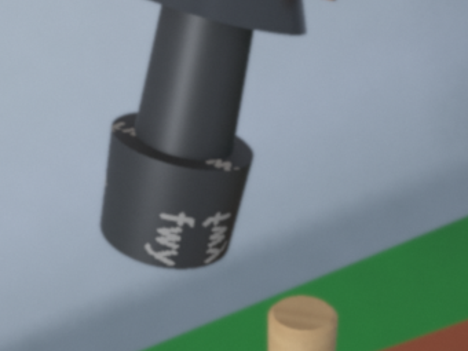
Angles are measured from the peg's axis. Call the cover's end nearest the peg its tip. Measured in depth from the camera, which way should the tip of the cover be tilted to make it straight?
Toward the camera
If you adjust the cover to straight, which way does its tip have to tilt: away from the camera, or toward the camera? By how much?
Toward the camera, 4.4 degrees
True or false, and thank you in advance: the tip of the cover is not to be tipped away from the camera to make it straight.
True
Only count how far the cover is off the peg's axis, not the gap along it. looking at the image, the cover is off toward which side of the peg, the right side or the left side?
the left side
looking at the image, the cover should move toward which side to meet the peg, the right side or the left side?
the right side
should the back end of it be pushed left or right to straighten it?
left
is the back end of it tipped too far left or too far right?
right
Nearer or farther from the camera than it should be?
farther
